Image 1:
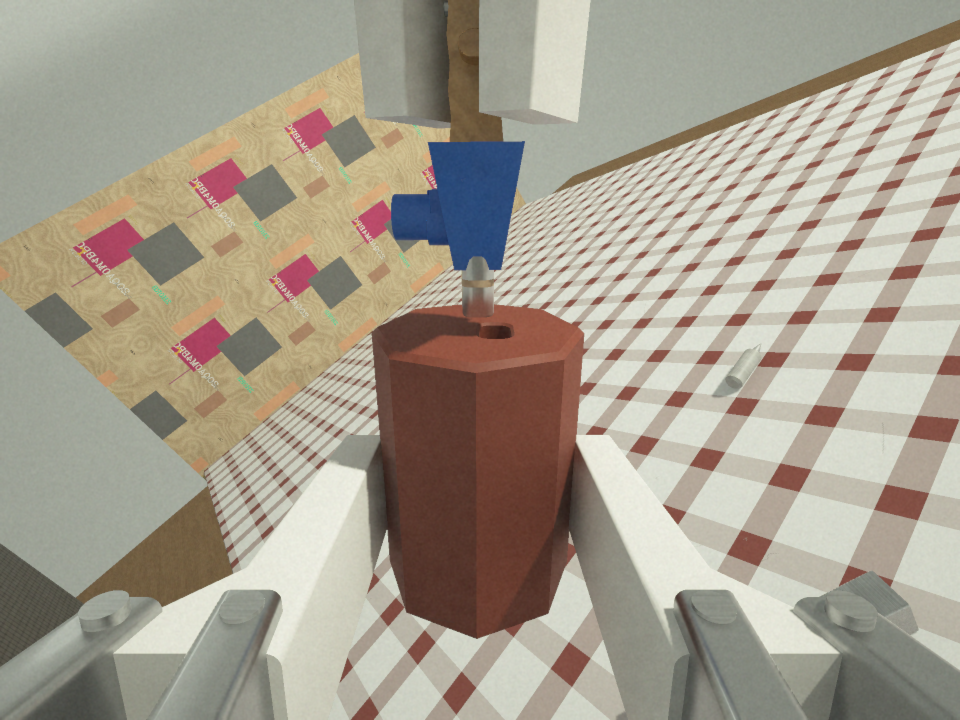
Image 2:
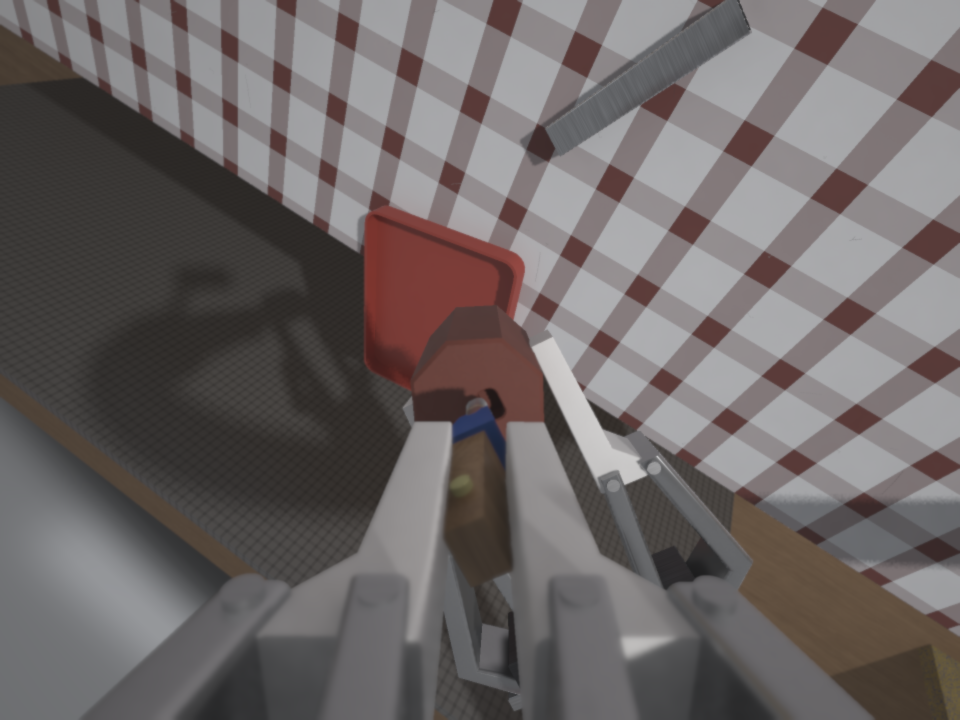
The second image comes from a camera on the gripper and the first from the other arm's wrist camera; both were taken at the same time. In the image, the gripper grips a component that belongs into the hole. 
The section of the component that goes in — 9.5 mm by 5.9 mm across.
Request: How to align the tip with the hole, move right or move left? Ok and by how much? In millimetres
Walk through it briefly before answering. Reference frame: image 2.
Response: Tip at [480, 412], hole at [490, 405]
Gap along the axis ≈ 3.7 mm
Pushed straight in, it lands at [480, 408]
Its miss has a component of 10.5 px left
Scale that way ≈ 3.38 px/mm
Offset = 10.5 / 3.38 = 3.1 mm
Final answer: right, 3.1 mm
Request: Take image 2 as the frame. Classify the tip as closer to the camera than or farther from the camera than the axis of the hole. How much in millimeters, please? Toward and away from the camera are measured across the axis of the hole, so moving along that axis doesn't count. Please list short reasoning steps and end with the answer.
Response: Image 2: tip at [480, 412], hole at [490, 405]
Image 1: tip at [478, 311], hole at [495, 330]
Let g be the gap along the axis, d the offset away from image 2's camera, and s the offset to the right in image 2
s ≈ -3.1 mm
In image 2 it looks 2.1 mm out along the axis: 0.36 g + 0.93 d + 0.03 s = 2.1
In image 1 it looks 3.6 mm out along the axis: 0.96 g - 0.27 d - 0.12 s = 3.6
Solving: g = 3.6 mm, d = 1.0 mm
Final answer: farther, 1.0 mm
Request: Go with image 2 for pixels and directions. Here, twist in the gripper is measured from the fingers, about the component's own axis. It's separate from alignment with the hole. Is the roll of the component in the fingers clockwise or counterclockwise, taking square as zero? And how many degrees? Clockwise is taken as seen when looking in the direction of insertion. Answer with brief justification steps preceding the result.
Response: Across its tip, its midline runs from [471, 416] to [489, 409]
Square in the fingers, that would run from [470, 412] to [490, 413]
So it's rolled about 26° counterclockwise
Final answer: counterclockwise, 26°
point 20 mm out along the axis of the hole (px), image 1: [496, 223]
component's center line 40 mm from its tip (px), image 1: [476, 74]
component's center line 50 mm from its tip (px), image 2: [477, 510]
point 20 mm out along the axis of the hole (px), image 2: [492, 433]
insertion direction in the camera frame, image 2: [0.01, -0.27, 0.96]
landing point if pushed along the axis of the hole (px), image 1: [478, 329]
